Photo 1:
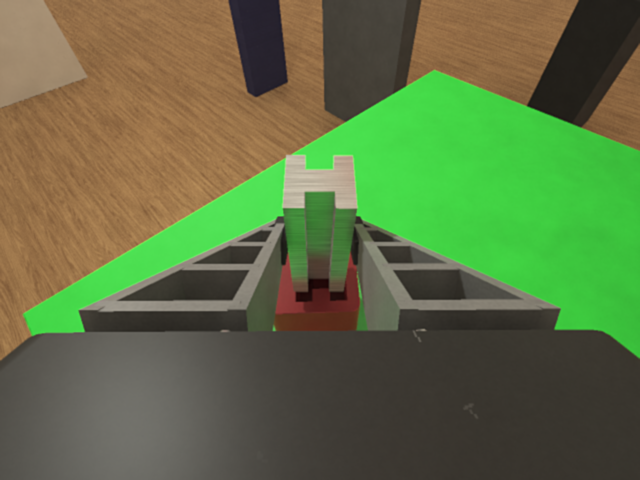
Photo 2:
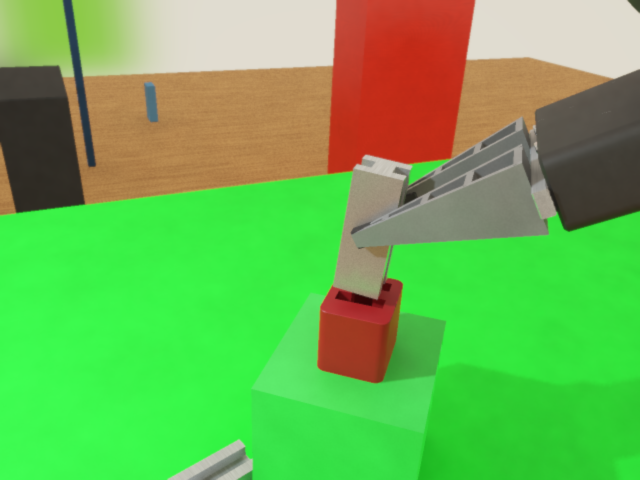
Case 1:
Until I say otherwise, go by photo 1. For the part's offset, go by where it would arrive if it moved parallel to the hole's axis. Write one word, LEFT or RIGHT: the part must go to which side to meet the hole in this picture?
RIGHT

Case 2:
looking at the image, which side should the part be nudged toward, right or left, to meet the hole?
right

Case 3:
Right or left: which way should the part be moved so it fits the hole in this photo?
right

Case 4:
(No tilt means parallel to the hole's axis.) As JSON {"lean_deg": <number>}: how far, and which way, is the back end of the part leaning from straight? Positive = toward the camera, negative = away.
{"lean_deg": 5.1}

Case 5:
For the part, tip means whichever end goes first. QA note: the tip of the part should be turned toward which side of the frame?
Right

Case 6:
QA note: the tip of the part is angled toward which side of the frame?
Left

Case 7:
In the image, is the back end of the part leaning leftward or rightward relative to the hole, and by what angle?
Rightward, 2.1°

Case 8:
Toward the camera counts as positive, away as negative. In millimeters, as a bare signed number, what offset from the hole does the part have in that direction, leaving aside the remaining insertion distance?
-2.2

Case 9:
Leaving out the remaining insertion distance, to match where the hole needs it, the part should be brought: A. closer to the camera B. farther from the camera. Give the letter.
A
